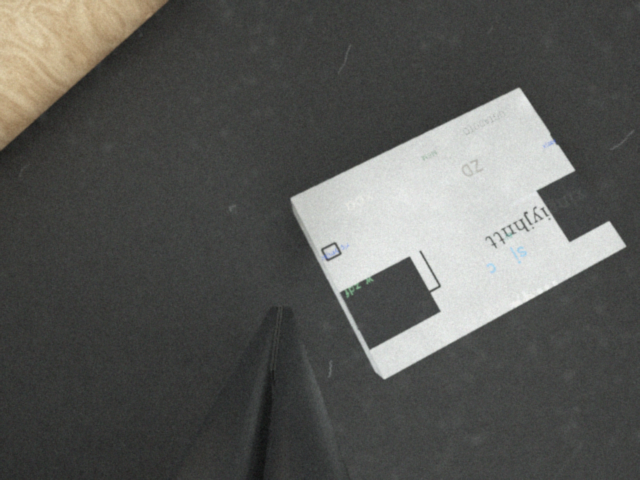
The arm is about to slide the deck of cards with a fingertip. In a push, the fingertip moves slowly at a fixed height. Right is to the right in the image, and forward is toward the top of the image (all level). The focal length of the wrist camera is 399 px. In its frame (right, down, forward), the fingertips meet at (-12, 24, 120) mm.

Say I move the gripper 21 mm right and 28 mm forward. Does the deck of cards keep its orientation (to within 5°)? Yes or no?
No

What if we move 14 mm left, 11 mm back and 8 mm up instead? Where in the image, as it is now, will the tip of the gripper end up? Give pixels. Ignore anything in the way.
(227, 359)
